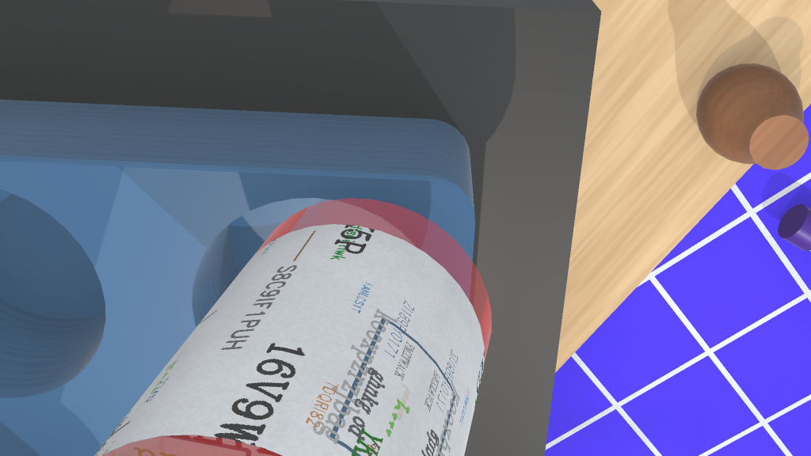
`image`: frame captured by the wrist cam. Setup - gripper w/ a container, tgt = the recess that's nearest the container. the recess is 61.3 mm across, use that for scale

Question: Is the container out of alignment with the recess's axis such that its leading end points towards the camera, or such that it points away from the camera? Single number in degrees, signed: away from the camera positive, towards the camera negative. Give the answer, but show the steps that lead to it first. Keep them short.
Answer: Leading end at [370, 307]
30 mm back along its center line: [332, 386]
If it were straight, that would be at [357, 386]
The difference has a component of 5.6 px away from the camera
At about 4.3 px/mm, that's 5.6 / 4.3 = 1.3 mm
Its tail end leans asin(1.3 / 30) = 2° that way, so its leading end points towards the camera
Final answer: -2

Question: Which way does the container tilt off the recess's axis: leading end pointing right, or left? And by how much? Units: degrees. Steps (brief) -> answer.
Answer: Leading end at [370, 307]
30 mm back along its center line: [332, 386]
If it were straight, that would be at [357, 386]
The difference has a component of 24.8 px left
At about 5.2 px/mm, that's 24.8 / 5.2 = 4.8 mm
Its tail end leans asin(4.8 / 30) = 9° that way, so its leading end points right
Final answer: Right, 9°

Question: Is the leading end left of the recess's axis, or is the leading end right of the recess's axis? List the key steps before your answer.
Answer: Leading end at [370, 307], recess at [316, 312]
Gap along the axis ≈ 15.8 mm
Pushed straight in, it lands at [375, 274]
Its miss has a component of 49.9 px right
Scale that way ≈ 4.13 px/mm
Offset = 49.9 / 4.13 = 12.1 mm
Final answer: Right

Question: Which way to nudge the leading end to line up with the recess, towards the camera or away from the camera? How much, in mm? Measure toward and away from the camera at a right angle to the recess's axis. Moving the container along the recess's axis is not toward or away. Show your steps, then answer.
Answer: Leading end at [370, 307], recess at [316, 312]
Gap along the axis ≈ 15.8 mm
Pushed straight in, it lands at [375, 274]
Its miss has a component of 49.2 px towards the camera
Scale that way ≈ 3.59 px/mm
Offset = 49.2 / 3.59 = 13.7 mm
Final answer: Away, 13.7 mm
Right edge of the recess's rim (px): [437, 337]
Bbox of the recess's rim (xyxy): [192, 198, 440, 414]
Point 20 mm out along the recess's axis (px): [304, 358]
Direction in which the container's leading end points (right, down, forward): [0.20, -0.42, 0.88]
